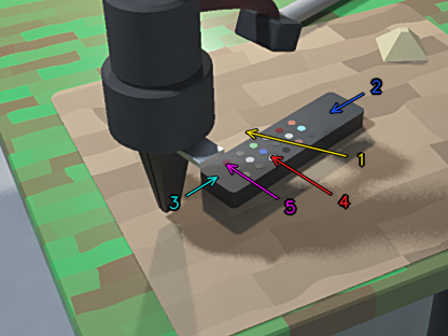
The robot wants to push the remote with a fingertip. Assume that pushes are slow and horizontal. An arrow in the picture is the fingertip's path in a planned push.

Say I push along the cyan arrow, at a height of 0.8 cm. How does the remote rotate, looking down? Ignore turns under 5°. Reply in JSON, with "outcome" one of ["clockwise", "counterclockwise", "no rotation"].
{"outcome": "no rotation"}
